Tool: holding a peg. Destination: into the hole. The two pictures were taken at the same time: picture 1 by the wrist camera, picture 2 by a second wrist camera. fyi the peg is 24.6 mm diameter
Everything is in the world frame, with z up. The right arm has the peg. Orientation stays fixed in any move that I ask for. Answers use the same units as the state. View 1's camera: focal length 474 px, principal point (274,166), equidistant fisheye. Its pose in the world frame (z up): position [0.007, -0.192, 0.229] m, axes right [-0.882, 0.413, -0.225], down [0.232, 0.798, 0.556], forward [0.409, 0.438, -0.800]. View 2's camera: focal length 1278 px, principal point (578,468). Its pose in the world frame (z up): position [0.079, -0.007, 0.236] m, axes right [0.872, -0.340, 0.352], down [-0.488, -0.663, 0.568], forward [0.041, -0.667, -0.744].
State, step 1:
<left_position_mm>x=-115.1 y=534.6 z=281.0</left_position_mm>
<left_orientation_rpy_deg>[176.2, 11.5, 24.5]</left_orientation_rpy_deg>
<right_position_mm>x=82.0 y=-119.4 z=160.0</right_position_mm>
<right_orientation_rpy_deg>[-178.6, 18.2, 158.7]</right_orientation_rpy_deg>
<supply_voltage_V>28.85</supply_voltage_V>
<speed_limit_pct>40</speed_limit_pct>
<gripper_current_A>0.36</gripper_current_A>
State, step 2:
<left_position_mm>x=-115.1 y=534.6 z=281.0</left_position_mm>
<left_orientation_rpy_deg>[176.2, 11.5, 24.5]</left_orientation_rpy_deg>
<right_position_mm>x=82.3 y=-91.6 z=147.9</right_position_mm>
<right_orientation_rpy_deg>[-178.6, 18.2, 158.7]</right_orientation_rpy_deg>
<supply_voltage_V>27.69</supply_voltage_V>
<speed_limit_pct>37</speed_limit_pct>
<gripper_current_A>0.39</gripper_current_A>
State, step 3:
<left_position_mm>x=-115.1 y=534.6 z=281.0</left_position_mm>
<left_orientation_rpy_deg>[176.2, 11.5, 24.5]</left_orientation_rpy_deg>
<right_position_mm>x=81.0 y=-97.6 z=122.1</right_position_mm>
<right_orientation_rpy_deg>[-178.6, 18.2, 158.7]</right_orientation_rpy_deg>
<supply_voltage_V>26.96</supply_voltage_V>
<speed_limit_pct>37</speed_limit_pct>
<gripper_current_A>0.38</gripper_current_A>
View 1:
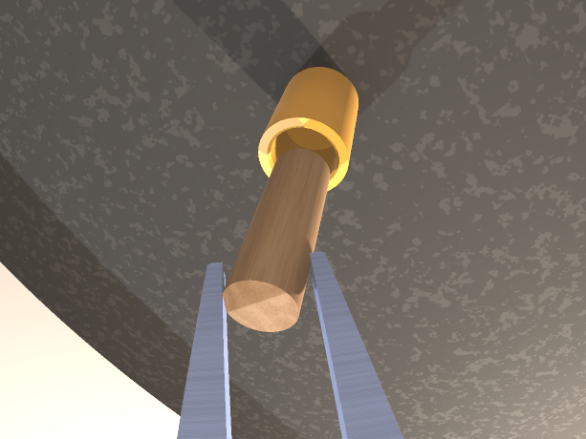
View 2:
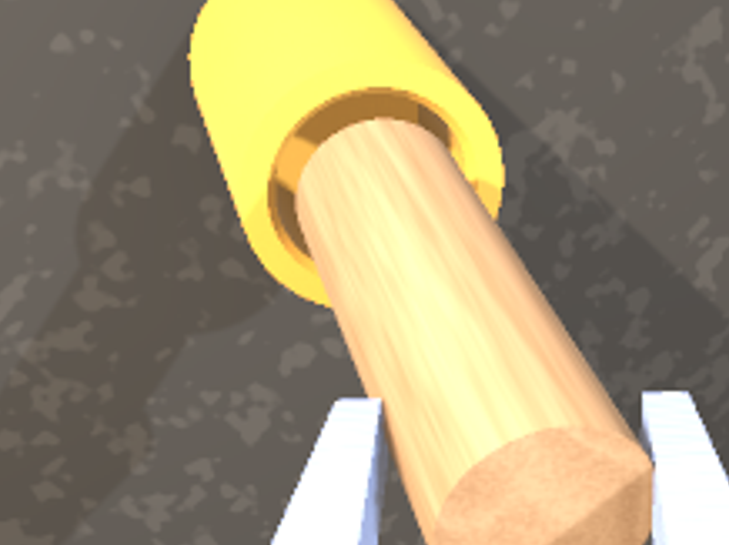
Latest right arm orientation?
[-178.6, 18.2, 158.7]
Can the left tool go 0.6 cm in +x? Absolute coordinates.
x=-109.1 y=534.6 z=281.0
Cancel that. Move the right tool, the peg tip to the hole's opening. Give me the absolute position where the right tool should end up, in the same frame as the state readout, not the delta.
x=81.0 y=-100.2 z=114.2
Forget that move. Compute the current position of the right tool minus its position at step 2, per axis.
x=-1.3 y=-6.0 z=-25.8
